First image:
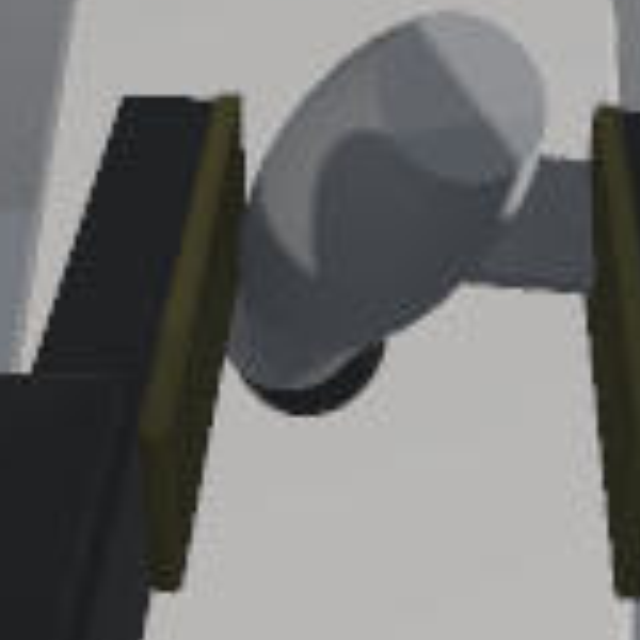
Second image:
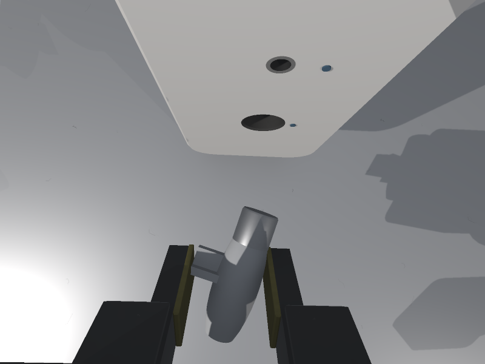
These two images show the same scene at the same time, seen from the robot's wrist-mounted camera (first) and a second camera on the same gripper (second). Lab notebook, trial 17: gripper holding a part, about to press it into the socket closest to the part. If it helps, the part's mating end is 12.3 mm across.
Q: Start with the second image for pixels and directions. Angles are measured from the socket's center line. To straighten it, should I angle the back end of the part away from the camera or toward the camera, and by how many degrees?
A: Toward the camera, 9.0 degrees

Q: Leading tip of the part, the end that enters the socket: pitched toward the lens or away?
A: Toward the lens

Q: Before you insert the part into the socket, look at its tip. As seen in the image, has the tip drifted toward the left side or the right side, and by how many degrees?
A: The right side, 17.8 degrees

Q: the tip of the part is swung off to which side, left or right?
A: right

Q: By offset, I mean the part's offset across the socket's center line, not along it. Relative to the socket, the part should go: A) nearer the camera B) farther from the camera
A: B
